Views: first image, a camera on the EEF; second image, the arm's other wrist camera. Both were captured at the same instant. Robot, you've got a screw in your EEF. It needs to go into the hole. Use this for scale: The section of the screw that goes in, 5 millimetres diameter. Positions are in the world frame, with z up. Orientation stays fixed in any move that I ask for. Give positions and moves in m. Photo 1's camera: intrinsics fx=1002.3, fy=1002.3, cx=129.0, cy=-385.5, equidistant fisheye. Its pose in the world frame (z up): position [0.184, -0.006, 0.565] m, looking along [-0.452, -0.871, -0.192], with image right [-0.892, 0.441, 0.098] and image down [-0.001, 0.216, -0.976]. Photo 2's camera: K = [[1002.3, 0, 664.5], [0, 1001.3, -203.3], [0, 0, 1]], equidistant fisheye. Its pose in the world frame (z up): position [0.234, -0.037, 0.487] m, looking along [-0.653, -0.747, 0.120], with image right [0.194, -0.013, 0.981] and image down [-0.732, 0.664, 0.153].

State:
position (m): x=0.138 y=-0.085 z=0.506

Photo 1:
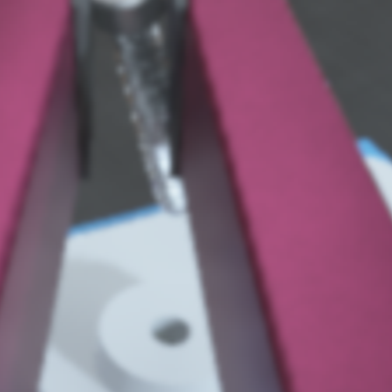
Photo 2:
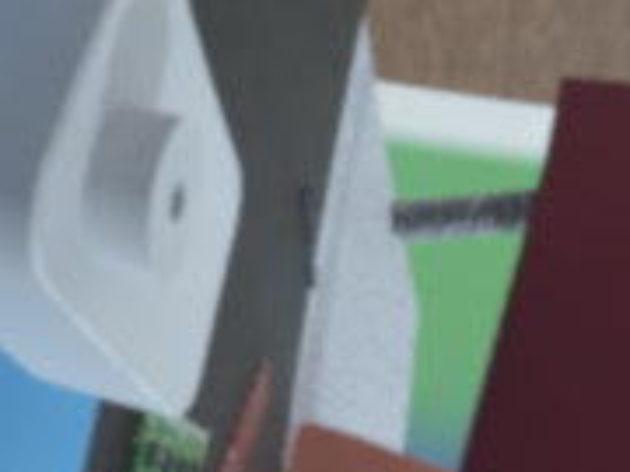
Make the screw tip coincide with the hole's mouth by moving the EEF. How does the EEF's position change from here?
x=-0.001 y=0.002 z=-0.024
